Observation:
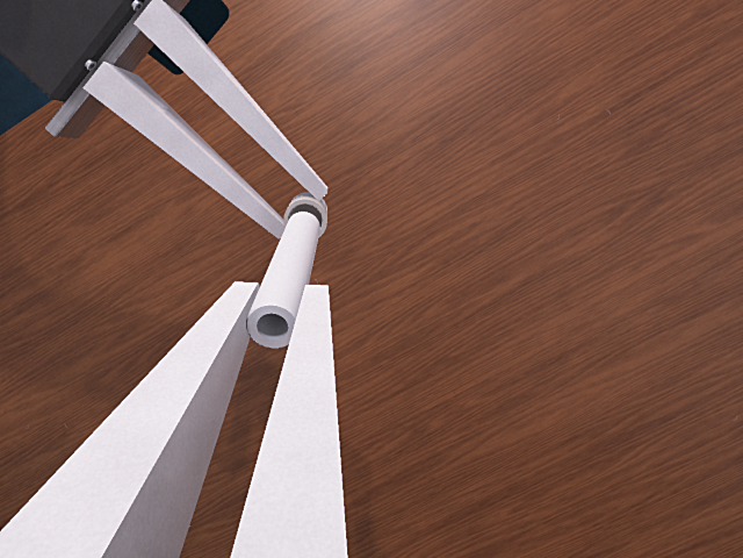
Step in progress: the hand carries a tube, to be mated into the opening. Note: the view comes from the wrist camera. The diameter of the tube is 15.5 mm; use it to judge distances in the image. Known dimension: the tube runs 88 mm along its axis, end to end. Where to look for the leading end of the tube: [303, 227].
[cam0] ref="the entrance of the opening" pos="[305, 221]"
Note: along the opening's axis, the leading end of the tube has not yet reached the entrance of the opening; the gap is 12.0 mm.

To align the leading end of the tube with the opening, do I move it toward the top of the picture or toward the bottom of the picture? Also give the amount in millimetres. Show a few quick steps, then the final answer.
Tip at [303, 227], opening at [305, 221]
Gap along the axis ≈ 12.0 mm
Pushed straight in, it lands at [305, 222]
Its miss has a component of 1.1 px toward the bottom of the picture
Scale that way ≈ 1.97 px/mm
Offset = 1.1 / 1.97 = 0.6 mm
Answer: 0.6 mm up
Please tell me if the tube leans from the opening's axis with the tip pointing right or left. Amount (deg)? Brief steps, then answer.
Tip at [303, 227]
50 mm back along its center line: [289, 271]
If it were straight, that would be at [294, 257]
The difference has a component of 5.5 px left
At about 2.74 px/mm, that's 5.5 / 2.74 = 2.0 mm
Its rear end leans asin(2.0 / 50) = 2° that way, so its tip points right
Answer: 2° right
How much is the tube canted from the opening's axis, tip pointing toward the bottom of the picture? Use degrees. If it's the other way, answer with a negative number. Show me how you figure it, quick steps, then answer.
Tip at [303, 227]
50 mm back along its center line: [289, 271]
If it were straight, that would be at [294, 257]
The difference has a component of 14.0 px toward the bottom of the picture
At about 2.59 px/mm, that's 14.0 / 2.59 = 5.4 mm
Its rear end leans asin(5.4 / 50) = 6° that way, so its tip points toward the top of the picture
Answer: -6
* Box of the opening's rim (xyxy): [288, 204, 322, 237]
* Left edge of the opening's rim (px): [288, 221]
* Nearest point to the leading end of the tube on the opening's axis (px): [303, 226]
